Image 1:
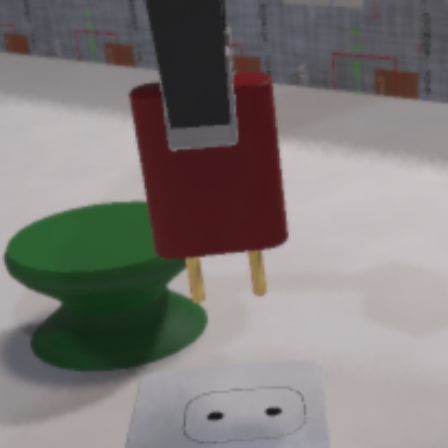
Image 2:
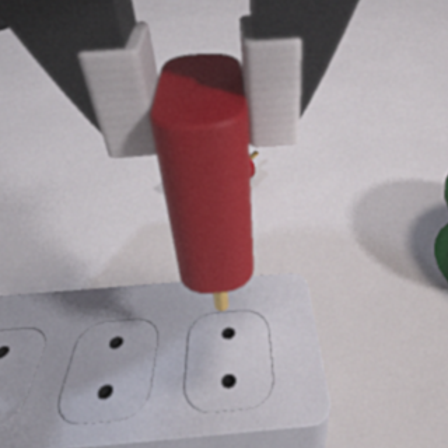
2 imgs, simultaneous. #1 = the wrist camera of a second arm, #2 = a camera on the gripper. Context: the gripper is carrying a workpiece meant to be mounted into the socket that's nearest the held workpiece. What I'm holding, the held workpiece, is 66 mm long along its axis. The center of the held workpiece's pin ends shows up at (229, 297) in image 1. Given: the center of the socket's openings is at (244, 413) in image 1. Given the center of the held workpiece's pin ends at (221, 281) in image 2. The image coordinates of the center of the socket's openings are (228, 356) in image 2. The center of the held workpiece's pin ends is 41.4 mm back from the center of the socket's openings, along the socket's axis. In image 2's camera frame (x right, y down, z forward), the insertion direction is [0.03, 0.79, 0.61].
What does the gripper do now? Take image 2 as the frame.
Move the workpiece 1 mm left. Then guide it straight in.

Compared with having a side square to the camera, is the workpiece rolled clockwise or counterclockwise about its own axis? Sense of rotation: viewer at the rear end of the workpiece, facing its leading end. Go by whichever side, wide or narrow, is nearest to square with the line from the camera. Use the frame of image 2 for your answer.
clockwise

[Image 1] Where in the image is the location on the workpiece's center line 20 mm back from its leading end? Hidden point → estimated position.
(221, 236)

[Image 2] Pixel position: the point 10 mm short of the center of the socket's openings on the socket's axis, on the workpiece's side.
(226, 340)

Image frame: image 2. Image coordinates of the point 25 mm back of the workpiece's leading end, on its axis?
(214, 220)

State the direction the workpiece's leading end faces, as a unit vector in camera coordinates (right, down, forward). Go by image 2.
[0.01, 0.81, 0.59]

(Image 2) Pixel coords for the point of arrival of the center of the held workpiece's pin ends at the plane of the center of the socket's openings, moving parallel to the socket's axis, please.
(231, 354)

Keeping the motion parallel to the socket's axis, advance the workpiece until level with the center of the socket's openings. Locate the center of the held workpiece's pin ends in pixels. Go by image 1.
(242, 412)

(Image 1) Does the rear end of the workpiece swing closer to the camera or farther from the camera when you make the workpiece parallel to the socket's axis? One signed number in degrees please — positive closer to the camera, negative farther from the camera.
1

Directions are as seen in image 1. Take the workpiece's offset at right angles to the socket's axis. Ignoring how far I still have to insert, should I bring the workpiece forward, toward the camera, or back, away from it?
I should bring it forward.

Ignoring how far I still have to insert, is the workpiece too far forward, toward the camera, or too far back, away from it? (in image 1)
It's too far back.
